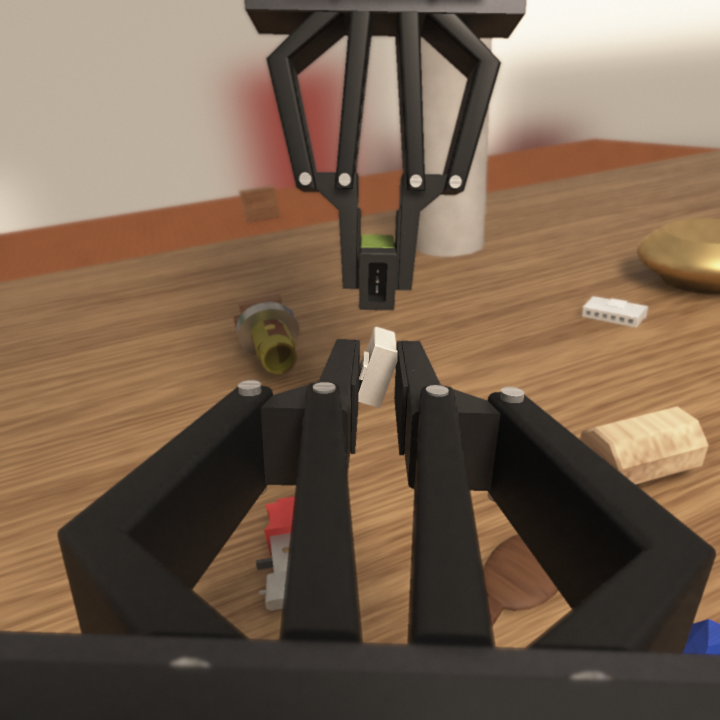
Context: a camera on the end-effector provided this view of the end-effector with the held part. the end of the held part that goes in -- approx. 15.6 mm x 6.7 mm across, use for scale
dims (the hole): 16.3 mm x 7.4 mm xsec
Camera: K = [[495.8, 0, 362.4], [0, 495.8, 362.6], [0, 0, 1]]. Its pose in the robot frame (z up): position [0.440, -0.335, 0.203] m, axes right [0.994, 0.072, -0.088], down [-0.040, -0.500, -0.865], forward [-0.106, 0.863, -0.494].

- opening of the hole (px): (377, 282)
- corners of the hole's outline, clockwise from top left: (368, 262), (387, 262), (385, 302), (367, 301)
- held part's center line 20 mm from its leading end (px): (377, 375)
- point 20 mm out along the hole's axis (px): (377, 299)
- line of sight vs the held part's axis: 19°
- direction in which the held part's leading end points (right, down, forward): [0.02, -0.35, 0.93]
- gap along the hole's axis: 0.0503 m
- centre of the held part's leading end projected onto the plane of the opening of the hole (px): (376, 299)
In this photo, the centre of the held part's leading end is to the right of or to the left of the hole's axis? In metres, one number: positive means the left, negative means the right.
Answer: 0.0006
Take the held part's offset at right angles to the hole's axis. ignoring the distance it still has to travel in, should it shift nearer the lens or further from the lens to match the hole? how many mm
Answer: nearer the lens, 7.1 mm
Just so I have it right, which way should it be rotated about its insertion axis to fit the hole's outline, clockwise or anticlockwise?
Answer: Anticlockwise
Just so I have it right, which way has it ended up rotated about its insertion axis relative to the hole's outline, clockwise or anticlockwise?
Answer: Clockwise
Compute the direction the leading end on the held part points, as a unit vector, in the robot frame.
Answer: [-0.06, 0.99, -0.16]
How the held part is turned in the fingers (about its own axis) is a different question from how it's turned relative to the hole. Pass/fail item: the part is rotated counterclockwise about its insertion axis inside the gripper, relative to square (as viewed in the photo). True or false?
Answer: False
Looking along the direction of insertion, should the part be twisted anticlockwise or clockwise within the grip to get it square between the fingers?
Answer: anticlockwise
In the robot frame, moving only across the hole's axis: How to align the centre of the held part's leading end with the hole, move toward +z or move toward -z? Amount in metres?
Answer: +z, 0.0070 m
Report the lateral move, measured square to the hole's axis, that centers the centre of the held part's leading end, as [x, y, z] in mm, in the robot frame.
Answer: [0.9, 0.5, 7.0]
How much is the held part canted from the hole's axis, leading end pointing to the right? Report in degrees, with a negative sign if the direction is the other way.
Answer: 0
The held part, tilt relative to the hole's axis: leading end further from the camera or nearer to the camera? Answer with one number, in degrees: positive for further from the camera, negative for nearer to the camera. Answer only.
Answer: 5
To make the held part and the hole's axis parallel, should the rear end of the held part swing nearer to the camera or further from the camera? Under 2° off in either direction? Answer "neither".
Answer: further
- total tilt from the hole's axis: 5°
